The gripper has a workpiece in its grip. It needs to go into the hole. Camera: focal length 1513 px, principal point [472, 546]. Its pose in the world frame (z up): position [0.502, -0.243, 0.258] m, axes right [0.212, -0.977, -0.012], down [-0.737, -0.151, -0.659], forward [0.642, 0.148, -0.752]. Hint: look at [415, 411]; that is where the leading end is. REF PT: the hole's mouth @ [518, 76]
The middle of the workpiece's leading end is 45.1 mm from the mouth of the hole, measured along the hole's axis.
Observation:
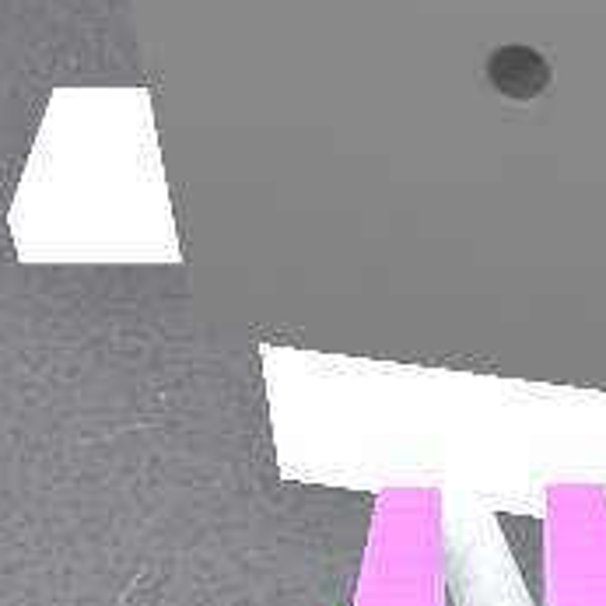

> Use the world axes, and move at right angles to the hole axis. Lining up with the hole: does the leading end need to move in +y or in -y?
-y
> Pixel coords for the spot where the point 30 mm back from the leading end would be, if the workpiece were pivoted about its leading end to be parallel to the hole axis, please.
[352, 590]
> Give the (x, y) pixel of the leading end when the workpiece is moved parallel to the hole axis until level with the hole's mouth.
[488, 200]
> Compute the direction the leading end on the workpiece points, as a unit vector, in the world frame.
[0.88, 0.45, -0.16]
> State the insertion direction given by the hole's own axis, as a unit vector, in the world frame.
[1.00, 0.00, 0.00]
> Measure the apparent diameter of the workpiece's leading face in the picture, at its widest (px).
61 px
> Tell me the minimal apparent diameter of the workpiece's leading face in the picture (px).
50 px
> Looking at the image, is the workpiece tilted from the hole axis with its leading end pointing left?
yes
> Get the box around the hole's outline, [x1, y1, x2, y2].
[489, 49, 547, 102]
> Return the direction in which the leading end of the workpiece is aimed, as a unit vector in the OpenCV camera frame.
[-0.25, -0.61, 0.75]
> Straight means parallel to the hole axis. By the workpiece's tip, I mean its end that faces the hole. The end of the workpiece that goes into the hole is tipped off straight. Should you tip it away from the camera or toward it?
toward
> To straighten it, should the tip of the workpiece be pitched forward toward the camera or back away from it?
The tip should be pitched forward toward the camera.
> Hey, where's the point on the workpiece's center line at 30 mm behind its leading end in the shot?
[474, 557]
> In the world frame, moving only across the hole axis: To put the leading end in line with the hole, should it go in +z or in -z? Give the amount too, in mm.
+z, 21 mm
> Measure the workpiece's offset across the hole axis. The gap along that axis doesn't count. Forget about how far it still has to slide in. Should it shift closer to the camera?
Yes
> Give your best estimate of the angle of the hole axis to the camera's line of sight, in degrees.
33°
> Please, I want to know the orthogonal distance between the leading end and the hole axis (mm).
21 mm
